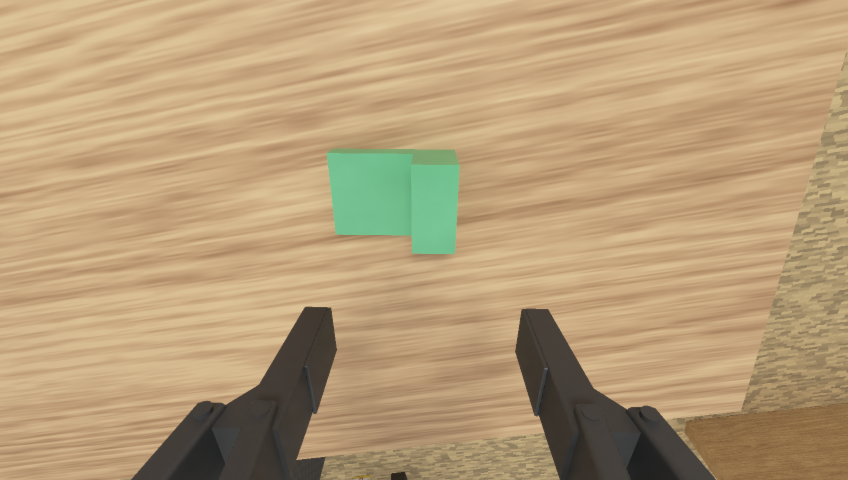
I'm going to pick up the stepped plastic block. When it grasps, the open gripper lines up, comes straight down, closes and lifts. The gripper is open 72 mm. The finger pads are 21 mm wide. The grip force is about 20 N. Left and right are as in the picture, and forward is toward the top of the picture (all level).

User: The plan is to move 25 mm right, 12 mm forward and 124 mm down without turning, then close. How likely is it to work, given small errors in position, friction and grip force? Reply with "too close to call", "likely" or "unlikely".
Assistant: too close to call

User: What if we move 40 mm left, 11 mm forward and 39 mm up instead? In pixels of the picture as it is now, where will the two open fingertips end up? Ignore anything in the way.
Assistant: (157, 390) and (412, 393)

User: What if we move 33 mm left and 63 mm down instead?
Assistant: (301, 253) and (432, 254)

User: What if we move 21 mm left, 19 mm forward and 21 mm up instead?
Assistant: (246, 325) and (474, 327)

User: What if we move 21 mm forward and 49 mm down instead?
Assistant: (353, 228) and (500, 229)

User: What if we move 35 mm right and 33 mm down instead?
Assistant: (425, 282) and (577, 284)

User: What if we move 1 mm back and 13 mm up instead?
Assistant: (325, 355) and (526, 357)

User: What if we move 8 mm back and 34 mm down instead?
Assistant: (352, 295) and (500, 296)

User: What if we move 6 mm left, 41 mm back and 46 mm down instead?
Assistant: (350, 332) and (479, 333)
